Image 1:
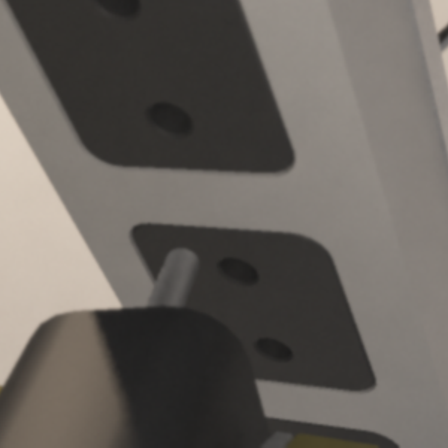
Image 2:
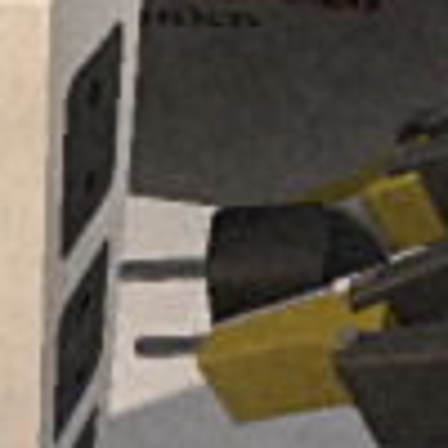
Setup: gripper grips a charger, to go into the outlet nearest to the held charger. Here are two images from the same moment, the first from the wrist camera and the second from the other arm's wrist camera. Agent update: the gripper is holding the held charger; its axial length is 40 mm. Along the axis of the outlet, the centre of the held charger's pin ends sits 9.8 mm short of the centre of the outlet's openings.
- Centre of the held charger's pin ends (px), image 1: [201, 317]
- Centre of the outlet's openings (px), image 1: [256, 312]
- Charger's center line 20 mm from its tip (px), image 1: [158, 437]
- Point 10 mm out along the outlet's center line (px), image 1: [233, 373]
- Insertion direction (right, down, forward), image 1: [0.26, -0.64, 0.73]
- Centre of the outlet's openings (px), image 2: [81, 342]
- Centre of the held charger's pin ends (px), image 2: [129, 311]
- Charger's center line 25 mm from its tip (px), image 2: [254, 305]
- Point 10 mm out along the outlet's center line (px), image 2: [127, 355]
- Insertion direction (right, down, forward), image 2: [-0.92, -0.25, 0.30]
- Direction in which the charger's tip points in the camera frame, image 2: [-0.95, 0.05, 0.31]
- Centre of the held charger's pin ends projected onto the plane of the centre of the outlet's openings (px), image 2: [82, 298]
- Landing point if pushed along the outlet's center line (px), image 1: [226, 257]
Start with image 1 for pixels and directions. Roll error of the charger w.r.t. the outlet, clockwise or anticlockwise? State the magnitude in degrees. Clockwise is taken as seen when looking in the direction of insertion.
0°
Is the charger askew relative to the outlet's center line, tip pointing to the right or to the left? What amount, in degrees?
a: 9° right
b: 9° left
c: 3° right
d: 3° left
d
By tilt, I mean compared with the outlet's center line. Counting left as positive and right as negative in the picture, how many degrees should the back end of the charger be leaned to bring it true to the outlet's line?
3°
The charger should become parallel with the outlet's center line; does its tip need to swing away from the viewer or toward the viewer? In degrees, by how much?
Toward, 17°
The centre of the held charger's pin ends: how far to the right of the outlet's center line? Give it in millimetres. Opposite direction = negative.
-6.8
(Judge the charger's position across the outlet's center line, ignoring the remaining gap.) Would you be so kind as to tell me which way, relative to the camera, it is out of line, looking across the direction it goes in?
Toward the camera
